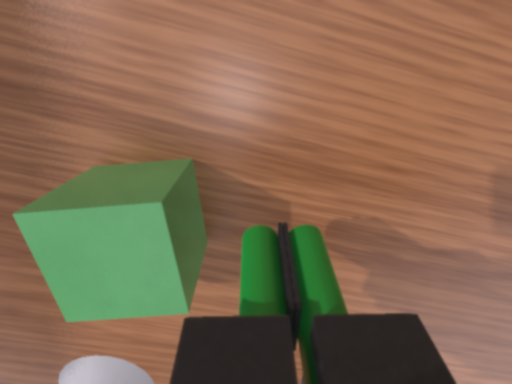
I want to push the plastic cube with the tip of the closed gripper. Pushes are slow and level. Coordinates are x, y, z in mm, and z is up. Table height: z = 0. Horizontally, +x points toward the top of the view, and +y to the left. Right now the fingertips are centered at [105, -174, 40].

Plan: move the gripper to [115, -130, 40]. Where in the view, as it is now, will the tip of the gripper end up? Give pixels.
[158, 220]

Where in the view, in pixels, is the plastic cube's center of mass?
[135, 231]

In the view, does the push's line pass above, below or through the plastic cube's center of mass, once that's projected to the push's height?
Above it

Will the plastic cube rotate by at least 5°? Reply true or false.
true
